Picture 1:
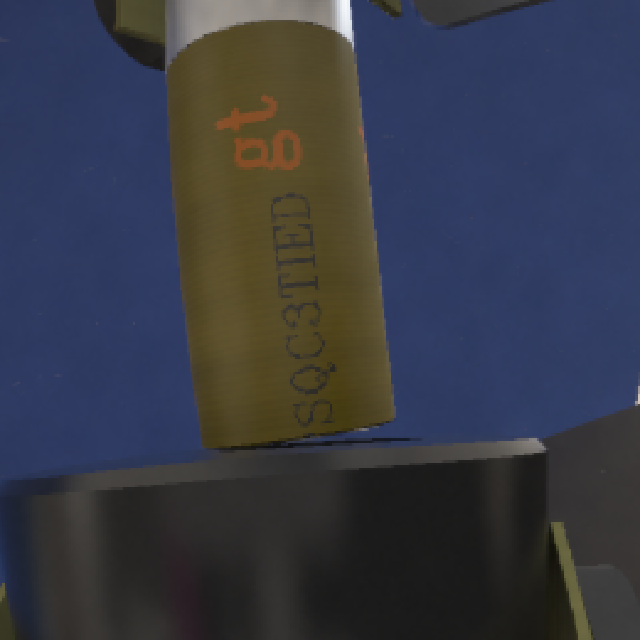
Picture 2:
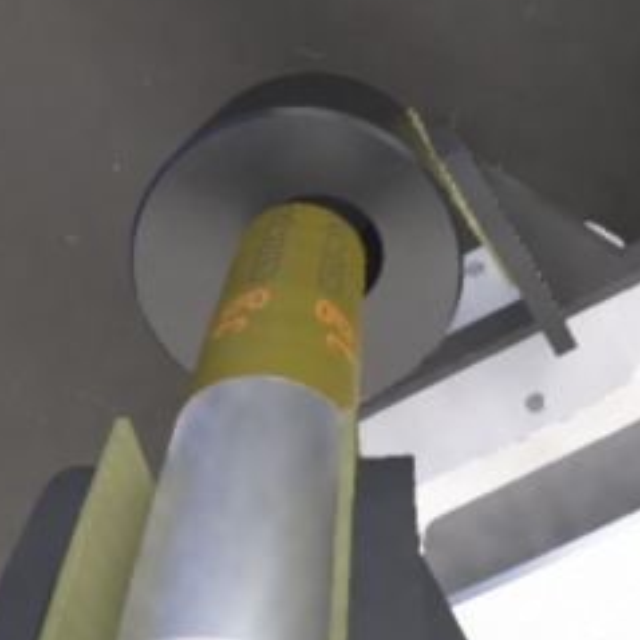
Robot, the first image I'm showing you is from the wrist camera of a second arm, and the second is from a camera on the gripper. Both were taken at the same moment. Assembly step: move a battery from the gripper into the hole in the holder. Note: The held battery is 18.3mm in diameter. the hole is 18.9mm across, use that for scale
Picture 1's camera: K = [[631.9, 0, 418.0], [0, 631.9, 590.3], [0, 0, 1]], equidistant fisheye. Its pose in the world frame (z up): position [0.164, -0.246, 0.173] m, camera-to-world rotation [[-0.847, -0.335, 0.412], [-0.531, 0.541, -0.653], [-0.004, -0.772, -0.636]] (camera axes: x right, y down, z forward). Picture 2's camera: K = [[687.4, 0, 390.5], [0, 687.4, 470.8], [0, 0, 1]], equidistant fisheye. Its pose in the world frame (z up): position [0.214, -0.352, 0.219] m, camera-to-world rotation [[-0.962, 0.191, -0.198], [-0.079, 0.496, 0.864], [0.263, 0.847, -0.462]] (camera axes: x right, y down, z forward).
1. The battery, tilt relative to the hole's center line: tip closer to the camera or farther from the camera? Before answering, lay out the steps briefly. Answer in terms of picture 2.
If it were straight, the battery would be seen about 24° from end-on
It's seen about 30° from end-on
Its rear end leans 30 - 24 = 6° farther from the camera, so its tip points closer to the camera
=> closer
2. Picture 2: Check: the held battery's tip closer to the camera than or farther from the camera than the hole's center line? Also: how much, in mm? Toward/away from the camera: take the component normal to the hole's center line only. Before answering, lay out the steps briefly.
Picture 2: tip at (300, 260), hole at (317, 256)
Picture 1: tip at (299, 434), hole at (320, 443)
Let g be the gap along the axis, d the offset away from picture 2's camera, and s the offset to the right in picture 2
s ≈ -2.3 mm
In picture 2 it looks 1.0 mm out along the axis: 0.39 g + 0.92 d + 0.03 s = 1.0
In picture 1 it looks 1.0 mm out along the axis: 1.0 g - 0.01 d - 0.02 s = 1.0
Solving: g = 1.0 mm, d = 0.8 mm
=> farther, 0.8 mm
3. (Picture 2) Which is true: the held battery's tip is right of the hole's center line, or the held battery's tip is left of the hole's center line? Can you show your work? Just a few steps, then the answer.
Tip at (300, 260), hole at (317, 256)
Gap along the axis ≈ 0.9 mm
Pushed straight in, it lands at (300, 258)
Its miss has a component of 16.1 px left
Scale that way ≈ 6.99 px/mm
Offset = 16.1 / 6.99 = 2.3 mm
=> left
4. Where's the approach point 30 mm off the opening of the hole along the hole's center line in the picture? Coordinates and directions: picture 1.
(312, 141)
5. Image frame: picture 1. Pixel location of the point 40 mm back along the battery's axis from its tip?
(259, 51)
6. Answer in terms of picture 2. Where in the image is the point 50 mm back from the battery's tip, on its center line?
(248, 545)
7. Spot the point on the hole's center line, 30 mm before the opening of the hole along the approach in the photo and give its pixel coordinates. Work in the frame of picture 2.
(300, 366)
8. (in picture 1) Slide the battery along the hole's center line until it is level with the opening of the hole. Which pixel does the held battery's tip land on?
(300, 444)
